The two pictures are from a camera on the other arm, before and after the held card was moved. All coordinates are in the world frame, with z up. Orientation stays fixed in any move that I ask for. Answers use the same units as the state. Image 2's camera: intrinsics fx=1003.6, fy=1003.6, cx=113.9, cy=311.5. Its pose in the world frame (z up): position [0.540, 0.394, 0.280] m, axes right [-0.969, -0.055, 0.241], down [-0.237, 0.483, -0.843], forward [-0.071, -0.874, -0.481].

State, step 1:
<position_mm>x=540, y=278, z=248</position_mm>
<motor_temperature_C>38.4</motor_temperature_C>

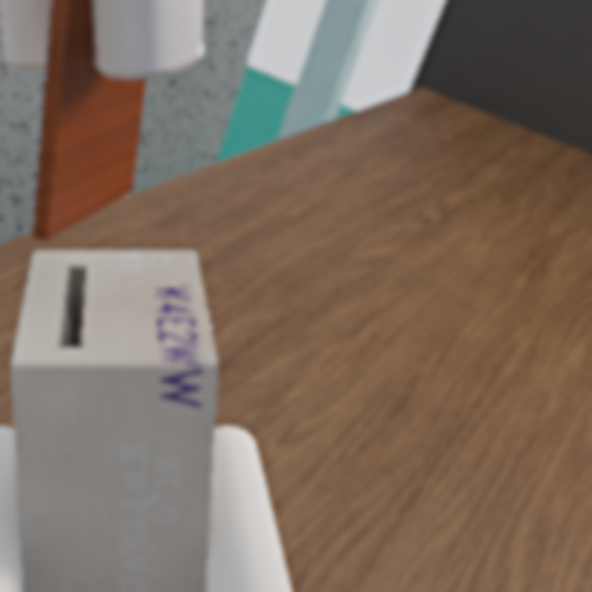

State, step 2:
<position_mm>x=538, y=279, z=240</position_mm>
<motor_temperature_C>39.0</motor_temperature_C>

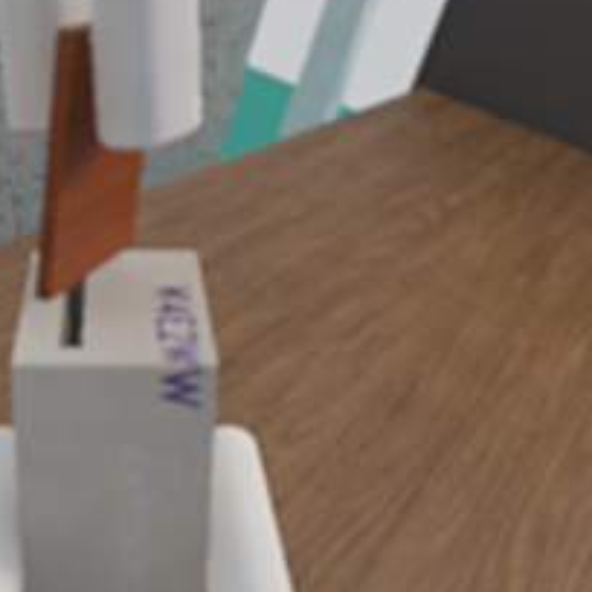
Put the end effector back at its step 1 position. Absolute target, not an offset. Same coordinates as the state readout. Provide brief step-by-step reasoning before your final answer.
Now at x=538, y=279, z=240
Move by x=2, y=-1, z=8
x: 538 + 2 = 540
y: 279 - 1 = 278
z: 240 + 8 = 248
Answer: x=540, y=278, z=248
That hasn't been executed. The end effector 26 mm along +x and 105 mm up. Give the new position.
x=564, y=279, z=345
